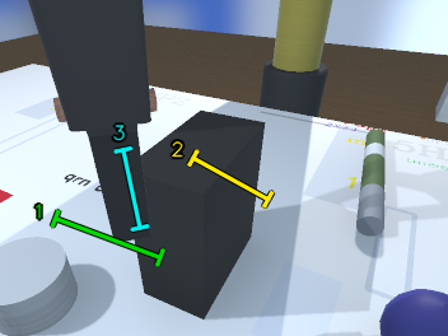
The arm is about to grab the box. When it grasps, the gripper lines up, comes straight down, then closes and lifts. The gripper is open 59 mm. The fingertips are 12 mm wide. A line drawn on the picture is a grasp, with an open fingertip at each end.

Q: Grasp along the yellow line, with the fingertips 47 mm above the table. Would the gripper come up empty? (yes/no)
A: no
